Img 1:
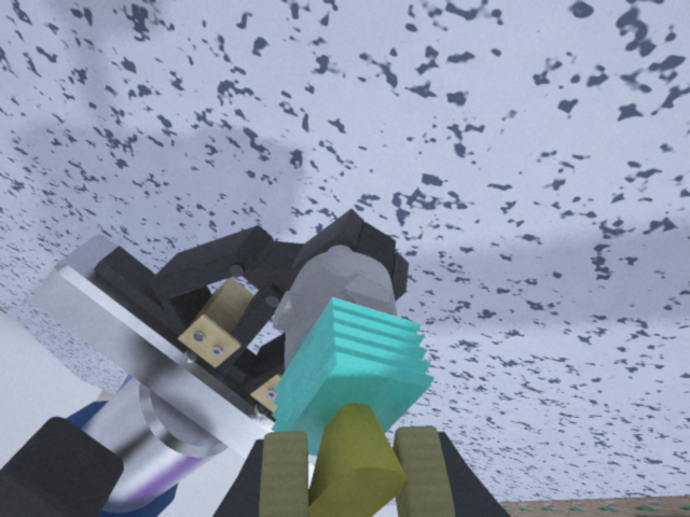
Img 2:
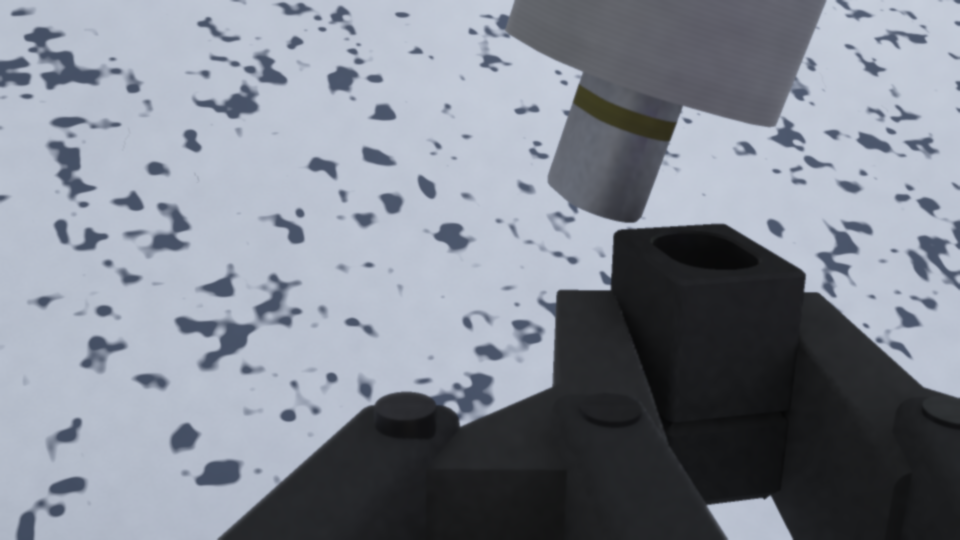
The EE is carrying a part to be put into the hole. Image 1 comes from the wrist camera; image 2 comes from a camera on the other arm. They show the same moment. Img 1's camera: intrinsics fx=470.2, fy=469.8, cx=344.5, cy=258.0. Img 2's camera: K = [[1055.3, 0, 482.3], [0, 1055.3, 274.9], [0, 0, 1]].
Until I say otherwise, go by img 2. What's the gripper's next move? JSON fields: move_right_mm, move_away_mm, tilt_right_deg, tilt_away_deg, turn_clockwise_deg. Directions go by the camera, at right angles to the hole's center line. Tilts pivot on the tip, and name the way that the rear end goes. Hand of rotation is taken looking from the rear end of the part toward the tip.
{"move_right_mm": 11.1, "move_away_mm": -0.9, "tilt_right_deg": -17, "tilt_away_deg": -3, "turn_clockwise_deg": 4}
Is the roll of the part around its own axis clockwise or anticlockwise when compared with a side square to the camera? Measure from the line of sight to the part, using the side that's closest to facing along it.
anticlockwise
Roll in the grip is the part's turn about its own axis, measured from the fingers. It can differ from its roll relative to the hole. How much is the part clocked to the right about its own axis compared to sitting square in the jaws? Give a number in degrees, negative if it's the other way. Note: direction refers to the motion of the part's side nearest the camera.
-24.4
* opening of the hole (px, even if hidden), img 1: [358, 284]
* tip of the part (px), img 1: [336, 261]
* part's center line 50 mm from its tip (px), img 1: [348, 424]
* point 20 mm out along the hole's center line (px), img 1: [348, 324]
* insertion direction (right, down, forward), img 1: [0.15, -0.47, 0.87]
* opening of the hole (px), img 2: [704, 249]
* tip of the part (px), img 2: [591, 200]
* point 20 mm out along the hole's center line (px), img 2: [721, 38]
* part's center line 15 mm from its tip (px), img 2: [644, 52]
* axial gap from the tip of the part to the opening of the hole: 0.4 cm
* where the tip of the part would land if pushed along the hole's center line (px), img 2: [589, 239]
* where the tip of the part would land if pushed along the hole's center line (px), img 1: [338, 254]
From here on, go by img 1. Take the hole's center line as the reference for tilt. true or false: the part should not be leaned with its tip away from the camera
false
